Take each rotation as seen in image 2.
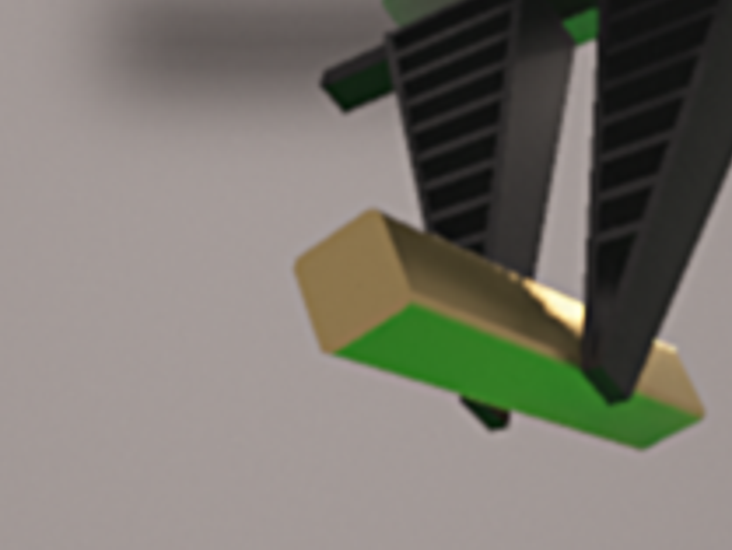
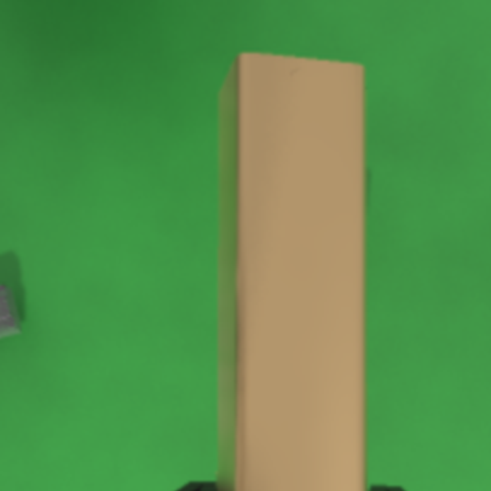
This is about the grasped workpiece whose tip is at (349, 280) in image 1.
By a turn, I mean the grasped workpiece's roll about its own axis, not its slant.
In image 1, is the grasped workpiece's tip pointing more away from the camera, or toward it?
toward

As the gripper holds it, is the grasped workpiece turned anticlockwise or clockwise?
clockwise

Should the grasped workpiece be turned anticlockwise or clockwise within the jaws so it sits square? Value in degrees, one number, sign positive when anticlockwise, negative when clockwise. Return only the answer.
+16
